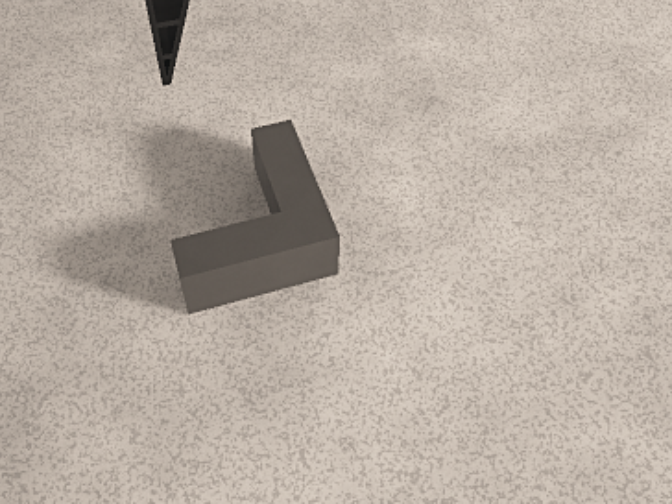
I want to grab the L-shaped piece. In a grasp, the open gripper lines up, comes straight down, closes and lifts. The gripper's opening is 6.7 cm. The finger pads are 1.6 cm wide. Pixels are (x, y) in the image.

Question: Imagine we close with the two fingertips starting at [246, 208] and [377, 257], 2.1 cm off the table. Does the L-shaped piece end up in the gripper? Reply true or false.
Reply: true
